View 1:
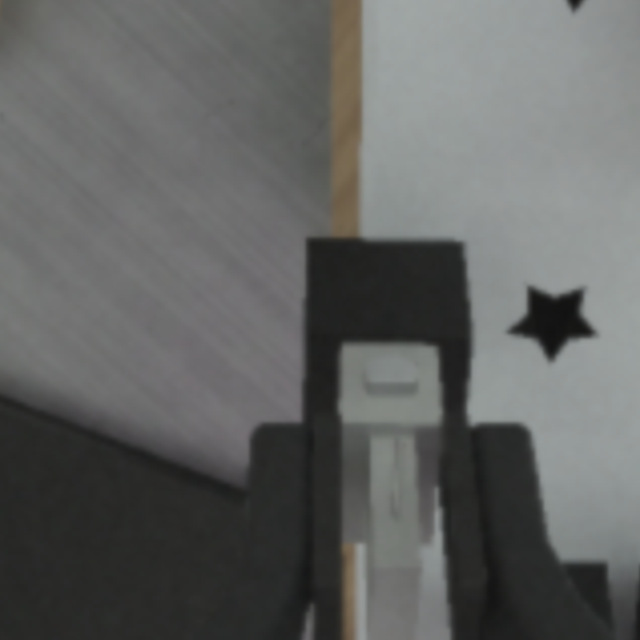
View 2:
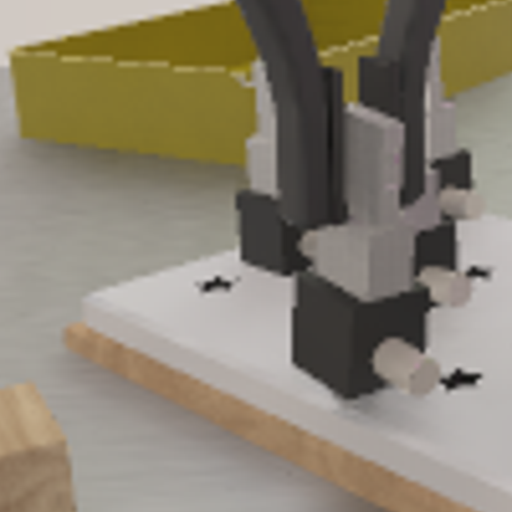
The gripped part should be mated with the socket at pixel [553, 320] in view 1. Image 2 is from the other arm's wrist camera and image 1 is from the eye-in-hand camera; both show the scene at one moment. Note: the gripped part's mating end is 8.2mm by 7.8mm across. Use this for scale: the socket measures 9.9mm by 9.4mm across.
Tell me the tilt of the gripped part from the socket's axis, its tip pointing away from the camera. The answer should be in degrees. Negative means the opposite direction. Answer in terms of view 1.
-7.5
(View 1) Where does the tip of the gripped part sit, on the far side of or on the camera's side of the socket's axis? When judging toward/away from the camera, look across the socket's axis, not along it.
Camera's side
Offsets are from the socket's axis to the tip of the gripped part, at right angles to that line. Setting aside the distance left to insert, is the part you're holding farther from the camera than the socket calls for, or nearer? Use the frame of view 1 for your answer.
Nearer
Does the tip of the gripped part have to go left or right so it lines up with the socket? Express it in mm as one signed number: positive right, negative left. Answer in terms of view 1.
17.7
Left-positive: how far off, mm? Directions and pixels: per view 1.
17.7 mm
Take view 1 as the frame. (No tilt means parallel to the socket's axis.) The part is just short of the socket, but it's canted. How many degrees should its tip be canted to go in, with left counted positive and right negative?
-2.9°
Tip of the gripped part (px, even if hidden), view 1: (380, 272)
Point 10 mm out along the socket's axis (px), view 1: (557, 369)
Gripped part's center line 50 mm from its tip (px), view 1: (394, 616)
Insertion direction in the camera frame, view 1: [0.05, -0.52, 0.85]
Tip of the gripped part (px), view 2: (355, 401)
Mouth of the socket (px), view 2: (459, 380)
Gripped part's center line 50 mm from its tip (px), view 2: (372, 116)
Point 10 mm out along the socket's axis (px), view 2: (456, 326)
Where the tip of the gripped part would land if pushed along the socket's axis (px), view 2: (356, 407)
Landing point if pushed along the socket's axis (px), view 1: (380, 267)
